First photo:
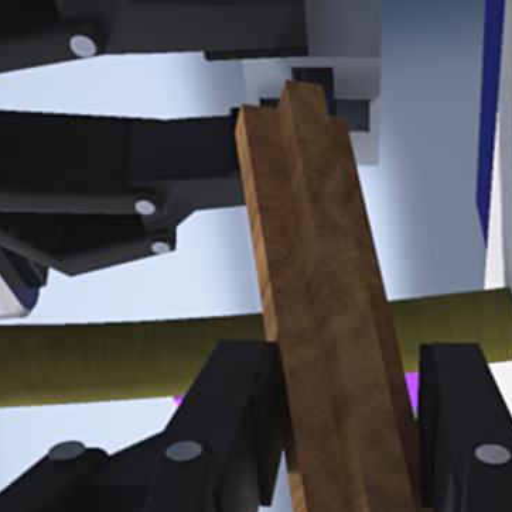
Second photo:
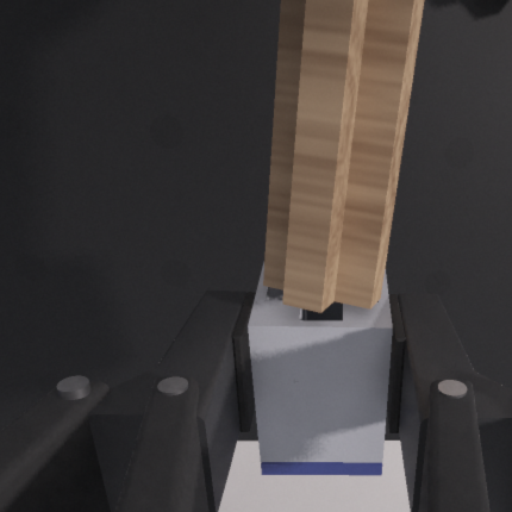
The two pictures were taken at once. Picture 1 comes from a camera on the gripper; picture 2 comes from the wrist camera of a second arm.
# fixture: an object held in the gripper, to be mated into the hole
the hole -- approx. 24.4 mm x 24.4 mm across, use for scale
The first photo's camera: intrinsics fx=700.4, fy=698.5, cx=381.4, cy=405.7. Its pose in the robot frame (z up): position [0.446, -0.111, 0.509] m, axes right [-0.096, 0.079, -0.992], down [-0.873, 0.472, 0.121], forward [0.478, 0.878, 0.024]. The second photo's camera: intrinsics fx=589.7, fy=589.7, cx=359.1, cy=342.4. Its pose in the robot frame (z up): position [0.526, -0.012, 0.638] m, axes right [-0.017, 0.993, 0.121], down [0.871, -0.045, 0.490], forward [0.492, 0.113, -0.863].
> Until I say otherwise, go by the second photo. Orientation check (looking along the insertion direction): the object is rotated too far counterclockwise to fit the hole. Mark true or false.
False
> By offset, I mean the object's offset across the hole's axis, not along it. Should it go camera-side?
No.
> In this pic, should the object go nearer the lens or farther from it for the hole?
Farther
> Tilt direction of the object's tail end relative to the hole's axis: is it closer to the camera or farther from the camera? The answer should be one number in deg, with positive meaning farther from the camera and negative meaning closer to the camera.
11
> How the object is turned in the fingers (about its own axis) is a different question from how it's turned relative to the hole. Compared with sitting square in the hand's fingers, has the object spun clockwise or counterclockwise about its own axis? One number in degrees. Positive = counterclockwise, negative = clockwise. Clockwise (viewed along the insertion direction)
-19
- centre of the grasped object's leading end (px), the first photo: (290, 124)
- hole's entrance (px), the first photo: (315, 115)
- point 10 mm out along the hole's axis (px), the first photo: (313, 146)
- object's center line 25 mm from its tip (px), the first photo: (308, 214)
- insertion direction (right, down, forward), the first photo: [-0.01, -0.88, 0.47]
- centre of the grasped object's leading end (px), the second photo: (322, 291)
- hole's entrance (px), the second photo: (322, 291)
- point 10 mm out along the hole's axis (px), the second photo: (322, 250)
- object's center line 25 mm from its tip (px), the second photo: (335, 170)
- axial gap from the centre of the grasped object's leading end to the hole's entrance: 3 mm
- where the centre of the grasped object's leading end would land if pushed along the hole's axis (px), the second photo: (322, 303)
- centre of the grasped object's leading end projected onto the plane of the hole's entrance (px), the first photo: (291, 115)
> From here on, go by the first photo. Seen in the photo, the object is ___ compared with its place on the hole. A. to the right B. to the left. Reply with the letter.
B
